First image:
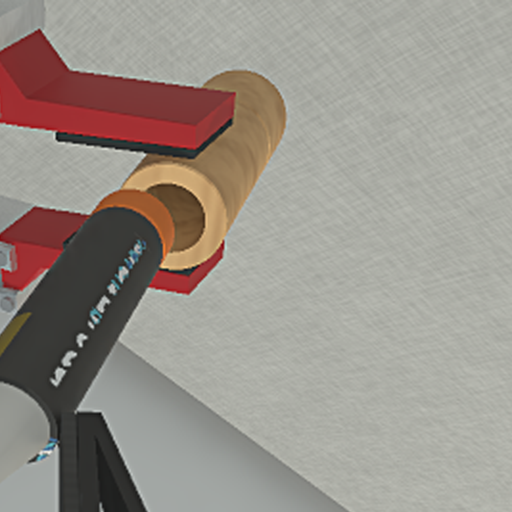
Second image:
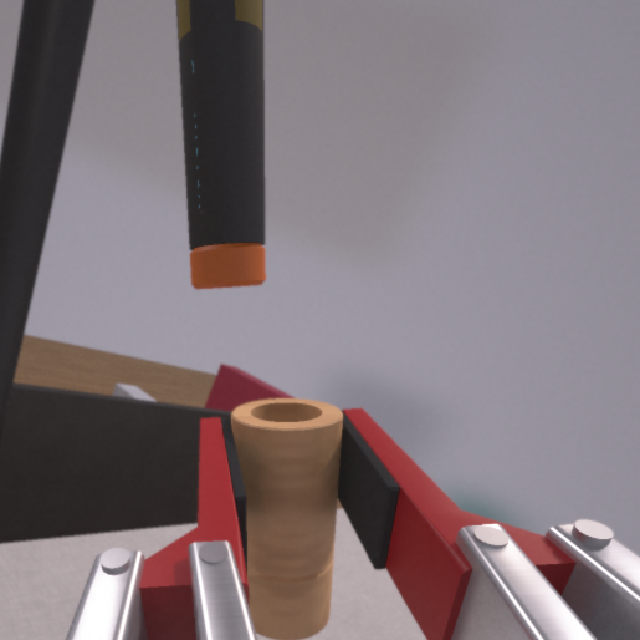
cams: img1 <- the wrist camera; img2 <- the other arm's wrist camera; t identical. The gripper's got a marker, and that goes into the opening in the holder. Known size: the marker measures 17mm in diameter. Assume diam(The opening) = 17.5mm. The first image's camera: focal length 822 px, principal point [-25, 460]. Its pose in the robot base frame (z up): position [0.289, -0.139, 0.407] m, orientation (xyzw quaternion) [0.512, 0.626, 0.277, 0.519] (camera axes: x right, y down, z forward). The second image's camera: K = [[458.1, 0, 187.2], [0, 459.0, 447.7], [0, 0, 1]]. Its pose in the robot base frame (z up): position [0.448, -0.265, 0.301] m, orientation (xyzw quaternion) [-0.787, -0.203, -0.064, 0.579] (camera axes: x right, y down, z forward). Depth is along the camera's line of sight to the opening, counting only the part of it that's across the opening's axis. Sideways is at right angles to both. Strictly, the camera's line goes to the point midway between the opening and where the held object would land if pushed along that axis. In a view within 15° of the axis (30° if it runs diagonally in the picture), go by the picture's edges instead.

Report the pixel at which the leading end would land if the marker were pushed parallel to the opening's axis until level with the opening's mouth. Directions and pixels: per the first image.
[179, 164]
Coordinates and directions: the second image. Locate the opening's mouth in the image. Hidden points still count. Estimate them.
[285, 411]
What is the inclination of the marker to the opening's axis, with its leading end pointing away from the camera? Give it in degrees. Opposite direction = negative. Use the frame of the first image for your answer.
+1
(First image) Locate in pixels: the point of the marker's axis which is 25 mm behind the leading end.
[90, 291]
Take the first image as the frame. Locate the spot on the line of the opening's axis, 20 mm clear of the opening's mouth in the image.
[139, 261]
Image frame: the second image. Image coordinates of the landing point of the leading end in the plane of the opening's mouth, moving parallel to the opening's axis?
[231, 412]
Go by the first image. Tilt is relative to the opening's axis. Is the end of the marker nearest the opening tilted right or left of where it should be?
left
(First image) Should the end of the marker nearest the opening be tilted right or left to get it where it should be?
right
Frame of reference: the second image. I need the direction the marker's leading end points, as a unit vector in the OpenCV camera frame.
[0.06, 0.95, 0.32]
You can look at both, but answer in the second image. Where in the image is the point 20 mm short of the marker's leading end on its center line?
[225, 189]
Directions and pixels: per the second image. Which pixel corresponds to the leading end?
[228, 287]
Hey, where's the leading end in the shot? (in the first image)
[133, 227]
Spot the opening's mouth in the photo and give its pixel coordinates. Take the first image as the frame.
[168, 218]
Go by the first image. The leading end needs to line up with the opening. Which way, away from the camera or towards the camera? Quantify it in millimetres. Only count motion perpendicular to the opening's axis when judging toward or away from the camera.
12.6 mm away
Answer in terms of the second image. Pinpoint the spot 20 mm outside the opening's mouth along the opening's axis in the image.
[287, 328]
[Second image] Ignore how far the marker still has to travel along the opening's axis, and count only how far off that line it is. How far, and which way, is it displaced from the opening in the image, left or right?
13.5 mm left
